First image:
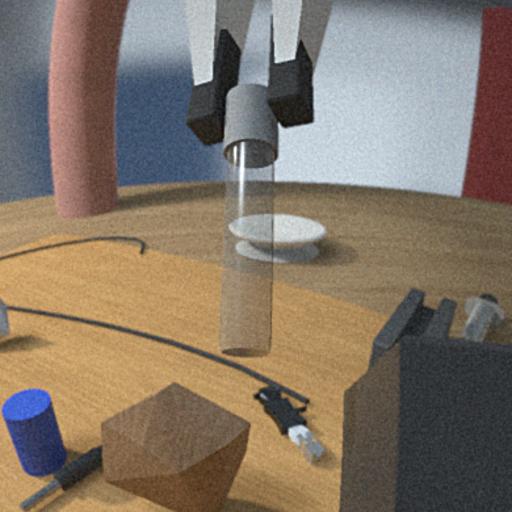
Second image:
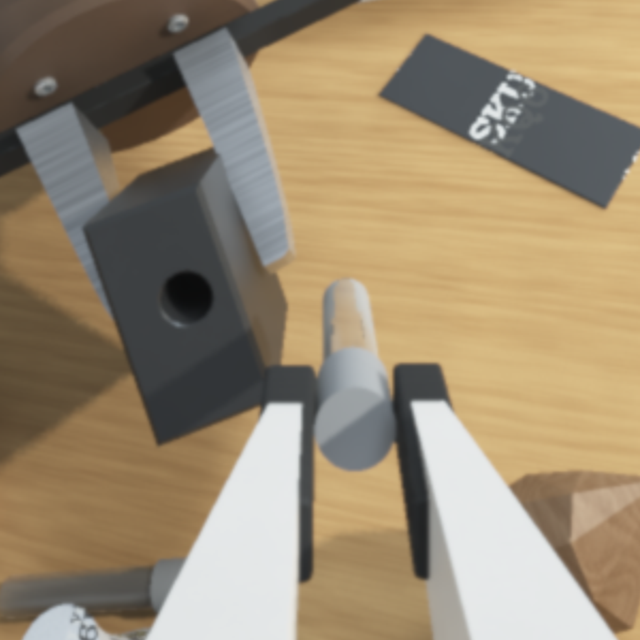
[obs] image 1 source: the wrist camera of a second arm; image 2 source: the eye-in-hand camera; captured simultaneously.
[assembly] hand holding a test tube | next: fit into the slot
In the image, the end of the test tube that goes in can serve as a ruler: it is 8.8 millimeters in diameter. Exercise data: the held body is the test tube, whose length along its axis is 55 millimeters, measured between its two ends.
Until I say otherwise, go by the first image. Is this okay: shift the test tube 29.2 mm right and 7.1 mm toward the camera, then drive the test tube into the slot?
Yes. It's already straight, so go ahead.
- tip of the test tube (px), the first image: x=244, y=353
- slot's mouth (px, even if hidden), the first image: x=427, y=368
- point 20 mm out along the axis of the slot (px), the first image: x=421, y=245
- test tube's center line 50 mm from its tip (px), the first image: x=251, y=117
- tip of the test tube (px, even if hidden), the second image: x=345, y=301
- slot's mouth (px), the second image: x=186, y=298
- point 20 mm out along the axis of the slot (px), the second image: x=169, y=334
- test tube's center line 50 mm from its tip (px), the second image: x=354, y=412
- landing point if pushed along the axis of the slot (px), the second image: x=345, y=296
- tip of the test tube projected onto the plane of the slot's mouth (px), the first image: x=244, y=371
